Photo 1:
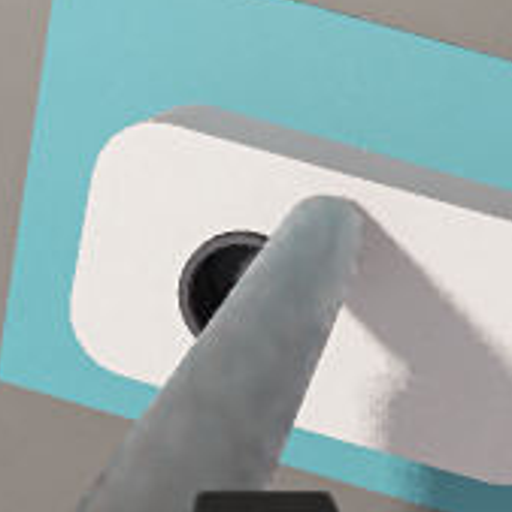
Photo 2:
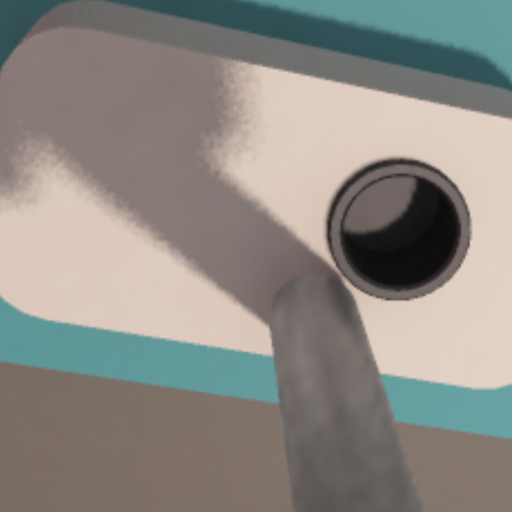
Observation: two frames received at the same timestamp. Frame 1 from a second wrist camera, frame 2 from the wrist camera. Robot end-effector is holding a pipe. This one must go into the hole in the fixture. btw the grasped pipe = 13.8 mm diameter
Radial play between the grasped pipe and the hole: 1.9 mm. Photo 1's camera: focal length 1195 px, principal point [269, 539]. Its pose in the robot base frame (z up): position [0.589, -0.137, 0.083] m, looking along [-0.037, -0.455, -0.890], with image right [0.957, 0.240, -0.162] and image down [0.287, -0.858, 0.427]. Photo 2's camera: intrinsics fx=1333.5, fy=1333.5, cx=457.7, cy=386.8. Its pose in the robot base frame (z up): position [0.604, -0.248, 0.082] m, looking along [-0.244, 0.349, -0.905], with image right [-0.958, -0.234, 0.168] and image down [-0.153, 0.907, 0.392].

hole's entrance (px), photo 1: [241, 299]
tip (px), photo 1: [323, 237]
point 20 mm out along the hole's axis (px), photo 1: [217, 330]
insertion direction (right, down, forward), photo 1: [0.16, -0.43, 0.89]
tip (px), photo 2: [313, 317]
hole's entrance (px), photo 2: [400, 233]
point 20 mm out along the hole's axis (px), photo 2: [419, 274]
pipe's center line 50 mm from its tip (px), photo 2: [344, 449]
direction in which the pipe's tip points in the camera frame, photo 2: [-0.17, -0.36, 0.92]
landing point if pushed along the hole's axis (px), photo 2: [312, 309]
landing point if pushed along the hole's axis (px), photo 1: [325, 233]
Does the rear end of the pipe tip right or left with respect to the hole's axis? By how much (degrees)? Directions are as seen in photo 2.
right, 1°
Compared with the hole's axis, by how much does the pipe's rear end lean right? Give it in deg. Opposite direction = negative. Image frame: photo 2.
1
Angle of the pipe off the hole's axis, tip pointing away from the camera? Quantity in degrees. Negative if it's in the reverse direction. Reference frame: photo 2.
2
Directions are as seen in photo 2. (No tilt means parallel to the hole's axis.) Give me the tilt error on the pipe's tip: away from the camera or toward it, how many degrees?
Away from the camera, 2°
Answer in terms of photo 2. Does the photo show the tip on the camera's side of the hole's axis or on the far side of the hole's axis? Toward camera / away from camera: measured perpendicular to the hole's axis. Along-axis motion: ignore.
far side
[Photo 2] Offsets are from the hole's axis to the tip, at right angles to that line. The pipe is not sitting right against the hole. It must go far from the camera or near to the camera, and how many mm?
Near to the camera, by 7.6 mm.
